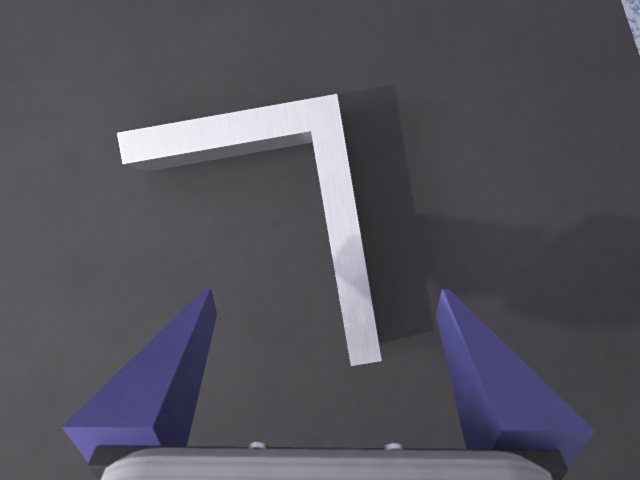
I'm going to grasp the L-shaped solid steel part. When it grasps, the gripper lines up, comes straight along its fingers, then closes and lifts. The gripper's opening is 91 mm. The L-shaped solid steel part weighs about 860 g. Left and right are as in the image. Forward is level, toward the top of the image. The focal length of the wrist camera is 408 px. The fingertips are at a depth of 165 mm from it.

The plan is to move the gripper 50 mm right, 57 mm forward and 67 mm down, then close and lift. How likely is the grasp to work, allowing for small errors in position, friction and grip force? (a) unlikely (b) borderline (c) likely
a

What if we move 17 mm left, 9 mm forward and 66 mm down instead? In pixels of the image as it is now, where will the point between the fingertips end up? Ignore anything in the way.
(296, 263)

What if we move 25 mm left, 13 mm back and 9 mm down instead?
(268, 326)

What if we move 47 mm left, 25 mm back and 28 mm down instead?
(228, 341)

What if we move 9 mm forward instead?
(326, 278)

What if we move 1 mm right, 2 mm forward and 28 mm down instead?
(328, 286)

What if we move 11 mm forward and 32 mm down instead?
(326, 266)

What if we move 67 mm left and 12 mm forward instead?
(160, 270)

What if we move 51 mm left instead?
(200, 301)
